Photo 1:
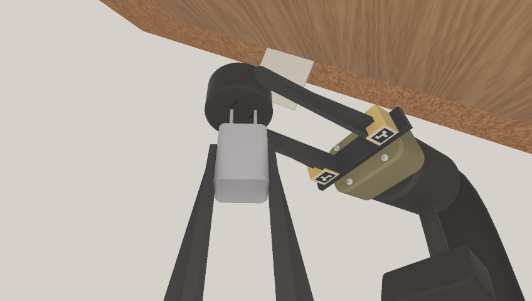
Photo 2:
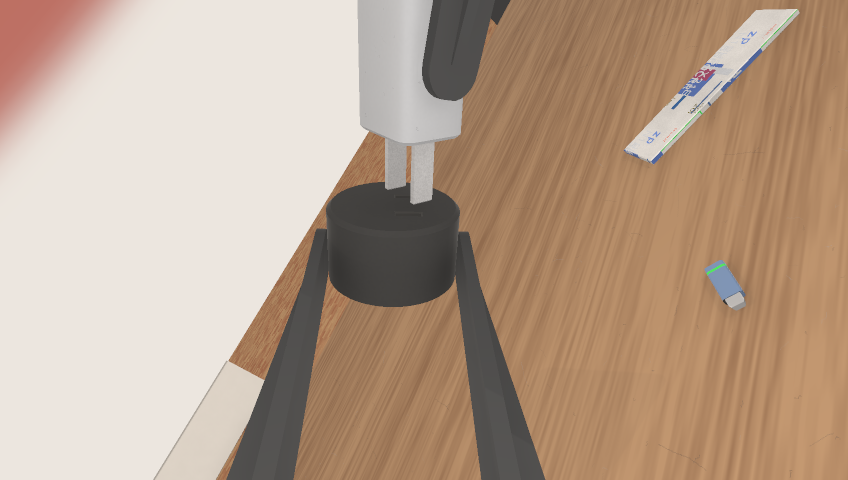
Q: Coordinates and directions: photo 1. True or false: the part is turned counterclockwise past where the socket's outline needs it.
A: True

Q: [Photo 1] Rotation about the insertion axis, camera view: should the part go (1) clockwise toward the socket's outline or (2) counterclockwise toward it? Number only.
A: 1

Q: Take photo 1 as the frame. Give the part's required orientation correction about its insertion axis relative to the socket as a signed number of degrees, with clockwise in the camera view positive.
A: 33.3°
